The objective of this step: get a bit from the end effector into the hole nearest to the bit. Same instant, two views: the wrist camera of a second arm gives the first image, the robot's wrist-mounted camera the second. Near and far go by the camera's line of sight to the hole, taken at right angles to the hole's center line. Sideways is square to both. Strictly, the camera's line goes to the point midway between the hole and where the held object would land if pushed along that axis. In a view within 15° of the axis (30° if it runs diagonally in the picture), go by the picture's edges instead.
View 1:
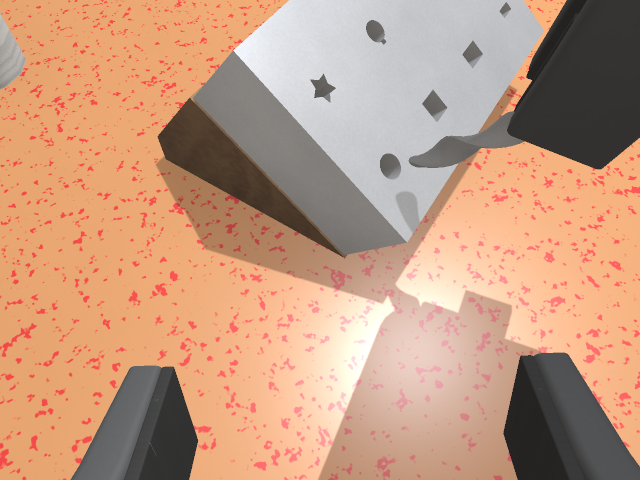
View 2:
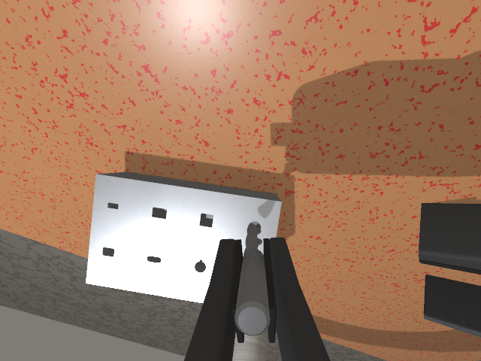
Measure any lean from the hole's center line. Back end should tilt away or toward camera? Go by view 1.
toward

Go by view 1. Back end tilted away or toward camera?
away

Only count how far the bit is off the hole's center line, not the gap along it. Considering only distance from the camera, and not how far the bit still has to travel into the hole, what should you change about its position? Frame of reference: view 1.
Move it closer to the camera

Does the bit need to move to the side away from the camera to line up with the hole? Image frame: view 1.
No

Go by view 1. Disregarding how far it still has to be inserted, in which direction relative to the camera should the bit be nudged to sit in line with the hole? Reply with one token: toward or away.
toward

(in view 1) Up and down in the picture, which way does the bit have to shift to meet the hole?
Up

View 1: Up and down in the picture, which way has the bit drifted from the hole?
Down

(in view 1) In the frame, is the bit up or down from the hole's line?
It's down from the line in the frame.
